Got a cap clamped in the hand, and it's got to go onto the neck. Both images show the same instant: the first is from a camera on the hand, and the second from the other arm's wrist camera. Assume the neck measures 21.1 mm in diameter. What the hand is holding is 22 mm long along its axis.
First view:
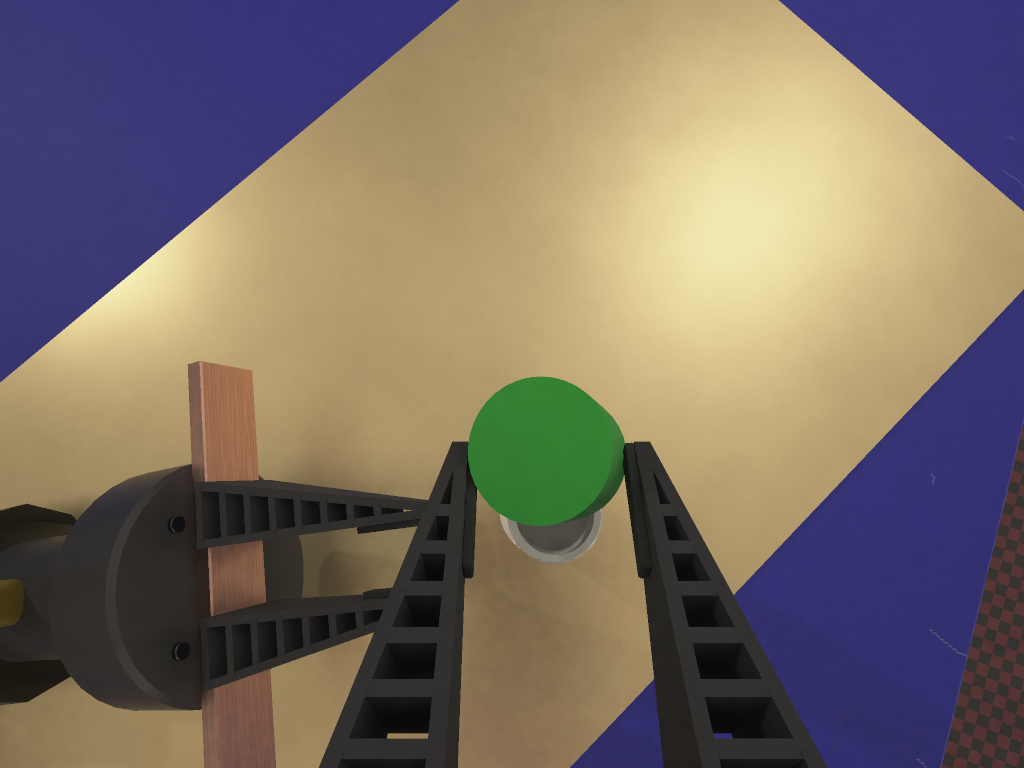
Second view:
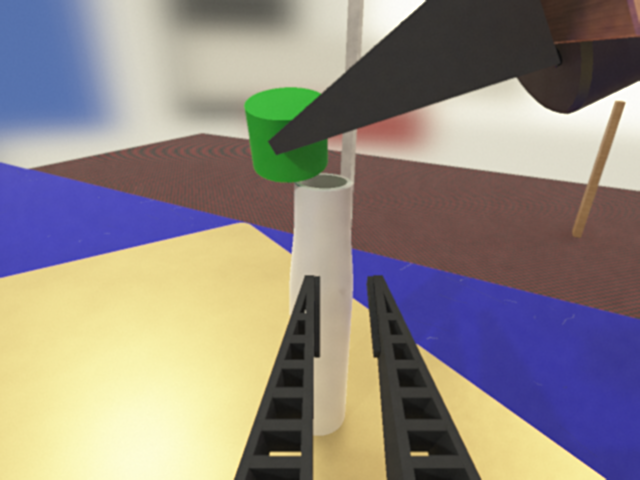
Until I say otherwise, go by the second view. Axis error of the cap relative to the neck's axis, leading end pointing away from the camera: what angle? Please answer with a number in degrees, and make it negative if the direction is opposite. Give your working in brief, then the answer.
If it were straight, the cap would be seen about 76° from end-on
It's seen about 60° from end-on
Its tail end leans 76 - 60 = 16° closer to the camera, so its leading end points farther from the camera
=> +16
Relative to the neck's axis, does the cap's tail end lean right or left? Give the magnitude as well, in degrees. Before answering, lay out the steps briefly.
Leading end at (290, 162)
20 mm back along its center line: (286, 109)
If it were straight, that would be at (289, 104)
The difference has a component of 2.8 px left
At about 3.0 px/mm, that's 2.8 / 3.0 = 0.9 mm
Its tail end leans asin(0.9 / 20) = 3° that way, so its leading end points right
=> left, 3°
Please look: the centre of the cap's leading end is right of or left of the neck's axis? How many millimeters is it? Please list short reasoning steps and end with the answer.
Leading end at (290, 162), neck at (323, 181)
Gap along the axis ≈ 5.7 mm
Pushed straight on, it lands at (291, 178)
Its miss has a component of 32.5 px left
Scale that way ≈ 2.74 px/mm
Offset = 32.5 / 2.74 = 11.9 mm
=> left, 11.9 mm
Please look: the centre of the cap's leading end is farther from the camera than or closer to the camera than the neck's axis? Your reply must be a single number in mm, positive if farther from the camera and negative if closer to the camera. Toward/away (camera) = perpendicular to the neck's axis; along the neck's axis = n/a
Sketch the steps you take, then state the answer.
Leading end at (290, 162), neck at (323, 181)
Gap along the axis ≈ 5.7 mm
Pushed straight on, it lands at (291, 178)
Its miss has a component of 2.8 px farther from the camera
Scale that way ≈ 0.78 px/mm
Offset = 2.8 / 0.78 = 3.6 mm
=> +3.6
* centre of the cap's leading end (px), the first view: (563, 456)
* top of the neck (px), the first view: (554, 514)
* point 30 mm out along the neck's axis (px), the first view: (566, 520)
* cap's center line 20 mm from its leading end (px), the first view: (540, 450)
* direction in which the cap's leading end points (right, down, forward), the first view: [0.28, 0.16, 0.95]
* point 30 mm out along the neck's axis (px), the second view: (325, 92)
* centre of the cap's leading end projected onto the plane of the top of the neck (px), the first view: (561, 458)
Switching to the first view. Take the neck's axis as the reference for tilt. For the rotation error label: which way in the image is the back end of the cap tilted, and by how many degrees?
Left, 16°
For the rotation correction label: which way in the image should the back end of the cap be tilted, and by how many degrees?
Right, 16°
